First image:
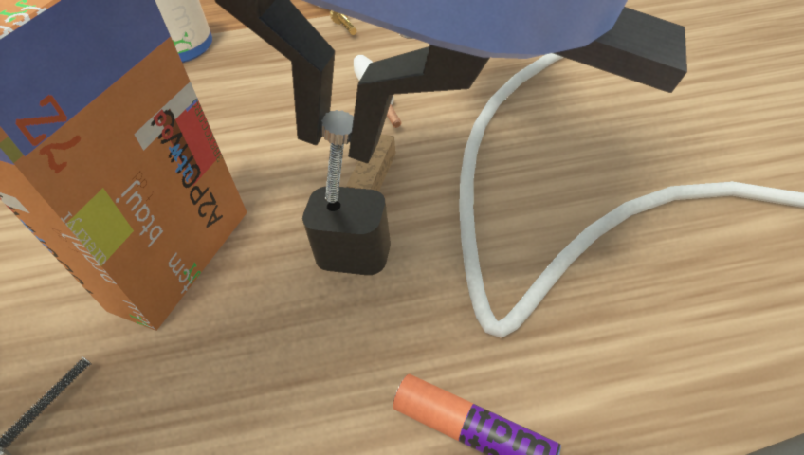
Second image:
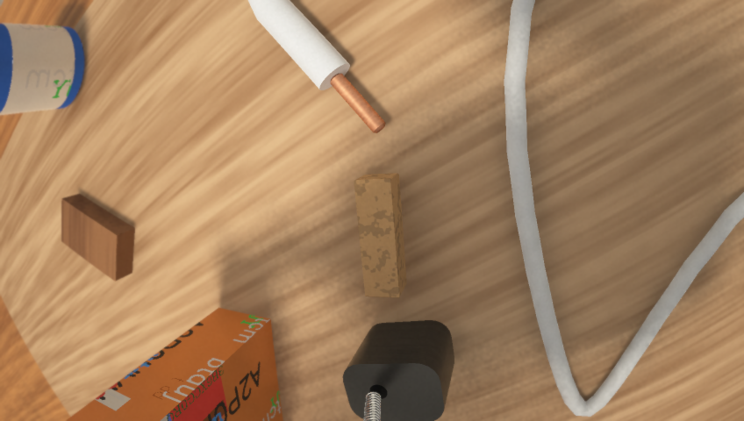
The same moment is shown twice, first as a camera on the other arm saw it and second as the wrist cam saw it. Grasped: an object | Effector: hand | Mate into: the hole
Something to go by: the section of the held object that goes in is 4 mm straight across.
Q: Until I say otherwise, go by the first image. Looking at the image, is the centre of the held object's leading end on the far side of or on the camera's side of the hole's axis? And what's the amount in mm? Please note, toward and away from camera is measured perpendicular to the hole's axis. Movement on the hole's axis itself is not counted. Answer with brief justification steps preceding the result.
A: The first image: leading end at (331, 198), hole at (333, 206)
The second image: leading end at (373, 397), hole at (378, 391)
Let g be the gap along the axis, d the offset away from the first image's camera, and s the offset to the right in the first image
s ≈ -0.1 mm
In the first image it looks 2.6 mm out along the axis: 0.69 g + 0.73 d = 2.6
In the second image it looks 1.8 mm out along the axis: 0.66 g - 0.44 d - 0.61 s = 1.8
Solving: g = 3.1 mm, d = 0.7 mm
Answer: far side, 0.7 mm

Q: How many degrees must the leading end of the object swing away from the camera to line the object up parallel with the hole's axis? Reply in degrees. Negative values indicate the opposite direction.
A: -8

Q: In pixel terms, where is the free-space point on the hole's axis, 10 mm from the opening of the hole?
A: (328, 184)

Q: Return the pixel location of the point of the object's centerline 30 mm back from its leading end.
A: (338, 131)

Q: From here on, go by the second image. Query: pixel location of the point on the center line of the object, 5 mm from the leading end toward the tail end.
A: (372, 409)

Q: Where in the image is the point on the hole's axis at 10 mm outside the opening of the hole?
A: (367, 416)

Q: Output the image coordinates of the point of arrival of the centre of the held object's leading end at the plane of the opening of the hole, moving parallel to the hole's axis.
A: (376, 390)

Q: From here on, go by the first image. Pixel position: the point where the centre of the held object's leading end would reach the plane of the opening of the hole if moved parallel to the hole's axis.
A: (333, 204)

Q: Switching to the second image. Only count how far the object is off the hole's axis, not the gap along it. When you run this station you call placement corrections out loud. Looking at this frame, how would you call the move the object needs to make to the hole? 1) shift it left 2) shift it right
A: 2

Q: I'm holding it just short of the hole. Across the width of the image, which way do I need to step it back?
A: To the right.

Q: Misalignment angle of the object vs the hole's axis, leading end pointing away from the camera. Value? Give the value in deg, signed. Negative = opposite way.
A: 5
